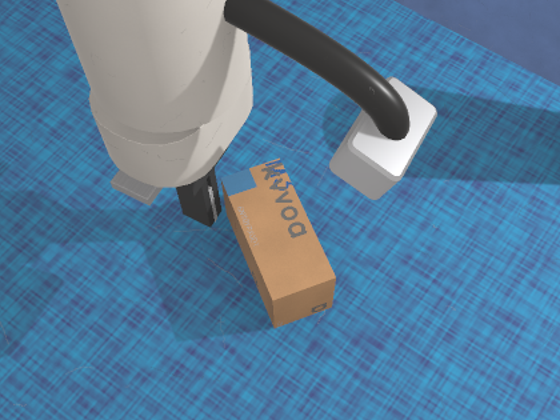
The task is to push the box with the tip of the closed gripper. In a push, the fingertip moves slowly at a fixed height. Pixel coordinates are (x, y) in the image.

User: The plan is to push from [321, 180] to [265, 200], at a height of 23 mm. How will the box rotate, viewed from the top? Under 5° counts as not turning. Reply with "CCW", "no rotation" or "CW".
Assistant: CCW
